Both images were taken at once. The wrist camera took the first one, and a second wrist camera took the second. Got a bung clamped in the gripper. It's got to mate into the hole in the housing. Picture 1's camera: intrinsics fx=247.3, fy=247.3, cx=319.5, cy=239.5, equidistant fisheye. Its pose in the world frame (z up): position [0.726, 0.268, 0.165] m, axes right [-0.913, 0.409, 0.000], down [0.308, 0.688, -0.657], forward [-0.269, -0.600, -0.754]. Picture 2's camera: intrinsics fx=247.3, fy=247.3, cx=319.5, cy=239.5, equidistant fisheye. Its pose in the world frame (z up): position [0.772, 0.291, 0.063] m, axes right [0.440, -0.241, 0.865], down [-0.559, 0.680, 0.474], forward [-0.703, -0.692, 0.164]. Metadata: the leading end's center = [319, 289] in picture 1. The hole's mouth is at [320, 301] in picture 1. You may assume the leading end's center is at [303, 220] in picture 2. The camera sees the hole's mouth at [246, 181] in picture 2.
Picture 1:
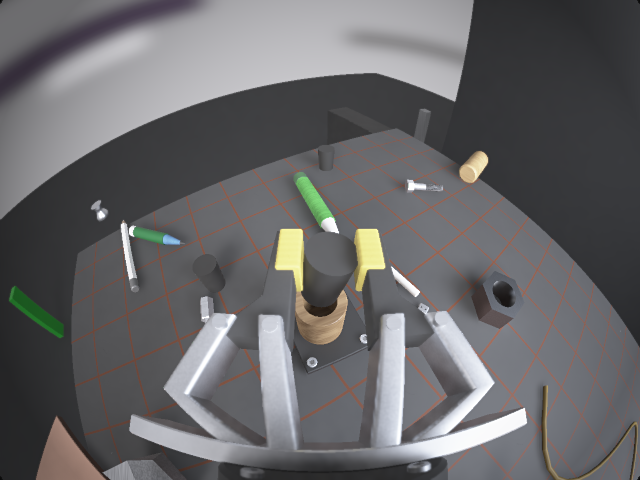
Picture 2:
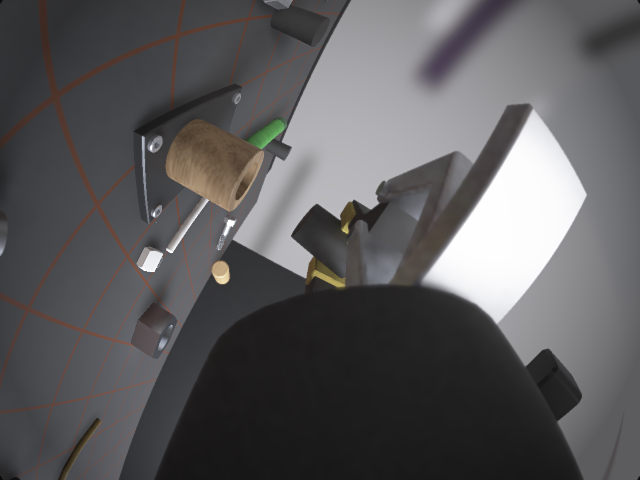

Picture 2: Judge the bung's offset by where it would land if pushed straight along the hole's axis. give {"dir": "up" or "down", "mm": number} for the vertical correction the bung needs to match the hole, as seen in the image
{"dir": "up", "mm": 2.8}
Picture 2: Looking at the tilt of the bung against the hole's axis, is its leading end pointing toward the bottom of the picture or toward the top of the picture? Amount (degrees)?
Up, 9°
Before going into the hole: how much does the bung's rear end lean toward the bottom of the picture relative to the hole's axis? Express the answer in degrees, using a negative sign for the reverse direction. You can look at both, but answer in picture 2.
9
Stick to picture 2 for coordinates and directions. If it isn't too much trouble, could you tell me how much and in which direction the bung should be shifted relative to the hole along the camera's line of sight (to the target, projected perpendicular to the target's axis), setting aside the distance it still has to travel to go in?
9.1 mm away from the camera
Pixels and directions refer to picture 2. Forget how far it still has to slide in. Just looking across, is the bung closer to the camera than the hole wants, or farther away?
closer
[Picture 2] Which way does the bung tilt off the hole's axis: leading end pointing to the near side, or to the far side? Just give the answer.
Near side
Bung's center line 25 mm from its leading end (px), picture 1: [331, 255]
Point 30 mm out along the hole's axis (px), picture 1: [320, 271]
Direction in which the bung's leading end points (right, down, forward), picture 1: [-0.17, 0.64, 0.75]
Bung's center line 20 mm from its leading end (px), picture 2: [341, 249]
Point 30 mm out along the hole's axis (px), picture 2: [306, 213]
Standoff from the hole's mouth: 29.8 mm
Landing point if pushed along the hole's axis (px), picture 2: [239, 184]
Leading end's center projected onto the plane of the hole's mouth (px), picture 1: [319, 316]
